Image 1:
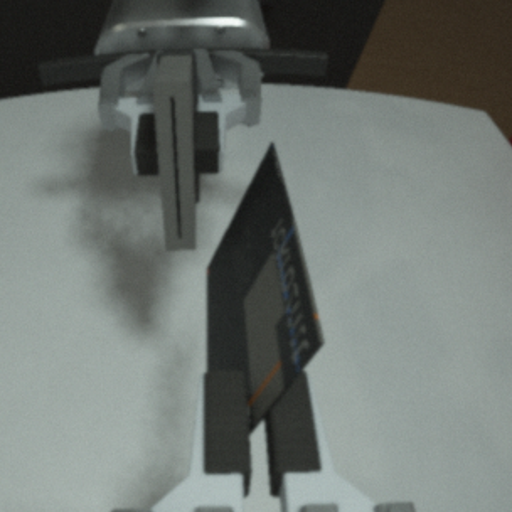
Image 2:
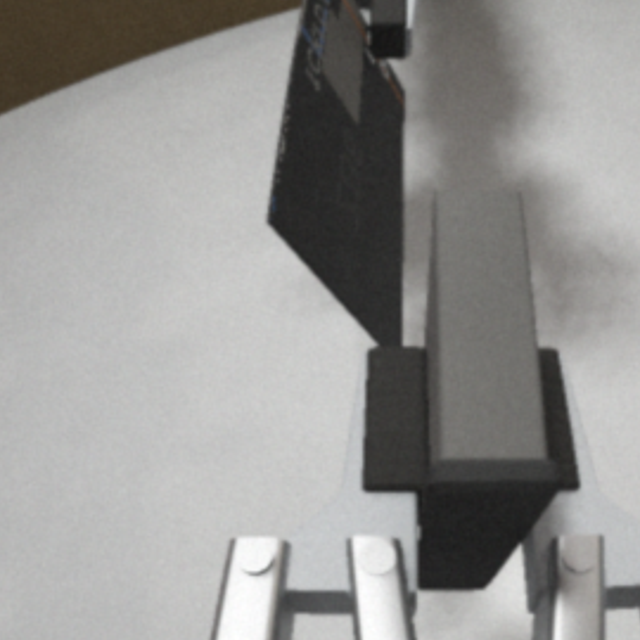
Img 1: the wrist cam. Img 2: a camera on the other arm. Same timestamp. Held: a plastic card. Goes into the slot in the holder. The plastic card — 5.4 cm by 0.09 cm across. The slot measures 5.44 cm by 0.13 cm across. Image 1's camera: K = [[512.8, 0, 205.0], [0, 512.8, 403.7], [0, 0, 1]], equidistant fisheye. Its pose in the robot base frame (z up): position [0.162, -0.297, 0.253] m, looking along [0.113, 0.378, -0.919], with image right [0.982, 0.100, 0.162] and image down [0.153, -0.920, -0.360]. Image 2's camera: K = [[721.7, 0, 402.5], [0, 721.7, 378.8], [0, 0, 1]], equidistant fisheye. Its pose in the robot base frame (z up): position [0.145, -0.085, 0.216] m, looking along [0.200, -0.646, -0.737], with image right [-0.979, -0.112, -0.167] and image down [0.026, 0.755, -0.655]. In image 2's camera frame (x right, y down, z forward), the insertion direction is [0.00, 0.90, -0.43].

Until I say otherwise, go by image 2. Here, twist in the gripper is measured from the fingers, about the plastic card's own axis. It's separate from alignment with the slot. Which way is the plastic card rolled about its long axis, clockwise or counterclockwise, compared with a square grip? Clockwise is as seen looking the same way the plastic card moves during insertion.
clockwise
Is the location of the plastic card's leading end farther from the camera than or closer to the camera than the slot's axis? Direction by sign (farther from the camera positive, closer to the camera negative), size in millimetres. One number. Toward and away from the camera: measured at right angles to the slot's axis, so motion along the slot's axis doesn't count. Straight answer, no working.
10
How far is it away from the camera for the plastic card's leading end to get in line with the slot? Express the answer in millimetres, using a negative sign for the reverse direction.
-10
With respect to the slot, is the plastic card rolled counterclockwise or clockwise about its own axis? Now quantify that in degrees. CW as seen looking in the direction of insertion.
clockwise, 22 deg
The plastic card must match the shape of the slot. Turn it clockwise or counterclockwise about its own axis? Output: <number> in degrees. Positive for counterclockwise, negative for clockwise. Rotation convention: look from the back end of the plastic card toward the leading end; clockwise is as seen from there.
22
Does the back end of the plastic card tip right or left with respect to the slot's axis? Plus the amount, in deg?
0 deg
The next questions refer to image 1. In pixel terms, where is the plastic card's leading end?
(237, 210)
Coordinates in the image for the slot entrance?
(176, 172)
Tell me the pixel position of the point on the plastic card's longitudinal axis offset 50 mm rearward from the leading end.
(246, 310)
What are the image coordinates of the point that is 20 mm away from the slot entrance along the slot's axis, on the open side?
(173, 202)
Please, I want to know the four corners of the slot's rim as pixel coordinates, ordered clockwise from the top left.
(170, 99), (174, 99), (181, 237), (178, 237)
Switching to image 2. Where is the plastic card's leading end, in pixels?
(344, 307)
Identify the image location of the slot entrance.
(459, 318)
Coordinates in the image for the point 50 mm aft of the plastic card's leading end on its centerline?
(356, 114)
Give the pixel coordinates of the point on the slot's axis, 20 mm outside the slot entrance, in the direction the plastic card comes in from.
(455, 220)
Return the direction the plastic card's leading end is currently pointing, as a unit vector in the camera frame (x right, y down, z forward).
[-0.01, 0.90, -0.43]
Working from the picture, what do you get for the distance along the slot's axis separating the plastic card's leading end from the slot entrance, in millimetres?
8 mm
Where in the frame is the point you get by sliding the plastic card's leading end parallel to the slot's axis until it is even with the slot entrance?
(342, 347)
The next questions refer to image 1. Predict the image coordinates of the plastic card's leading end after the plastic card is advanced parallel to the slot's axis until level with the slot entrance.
(235, 198)
